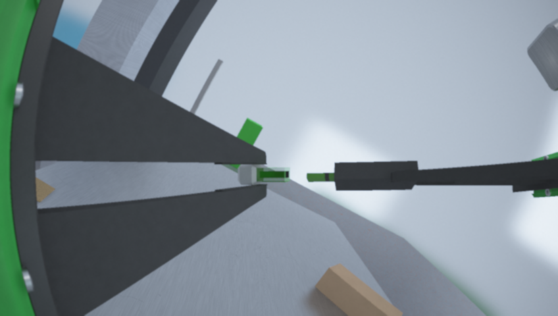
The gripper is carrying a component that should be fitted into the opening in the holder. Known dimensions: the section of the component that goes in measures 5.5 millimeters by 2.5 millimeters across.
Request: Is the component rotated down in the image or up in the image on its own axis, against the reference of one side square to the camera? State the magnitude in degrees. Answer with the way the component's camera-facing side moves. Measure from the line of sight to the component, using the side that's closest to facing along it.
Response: Hard to tell from this view: probably between 49° up and 9° up. A closer look or another angle would help.
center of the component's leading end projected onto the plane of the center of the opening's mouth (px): (287, 177)
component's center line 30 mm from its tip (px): (371, 176)
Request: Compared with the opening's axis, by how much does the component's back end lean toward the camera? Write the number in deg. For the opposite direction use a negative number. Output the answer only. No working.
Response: -2
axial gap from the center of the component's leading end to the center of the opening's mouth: 9.6 mm
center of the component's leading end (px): (307, 177)
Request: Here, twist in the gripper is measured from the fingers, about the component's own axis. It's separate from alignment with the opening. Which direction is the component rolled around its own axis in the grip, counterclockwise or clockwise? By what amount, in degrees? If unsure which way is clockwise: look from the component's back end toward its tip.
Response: Unclear from this view: somewhere between 30° clockwise and 10° counterclockwise. I'd look again from closer, or from another side.
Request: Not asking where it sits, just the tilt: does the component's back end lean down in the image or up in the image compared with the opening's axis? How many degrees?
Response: 0°
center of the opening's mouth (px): (287, 174)
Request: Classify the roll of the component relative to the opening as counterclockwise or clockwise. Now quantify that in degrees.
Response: Unclear from this view: somewhere between 36° clockwise and 4° counterclockwise. A closer look or another angle would help.
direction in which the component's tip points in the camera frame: [-0.96, 0.02, 0.29]
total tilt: 2°
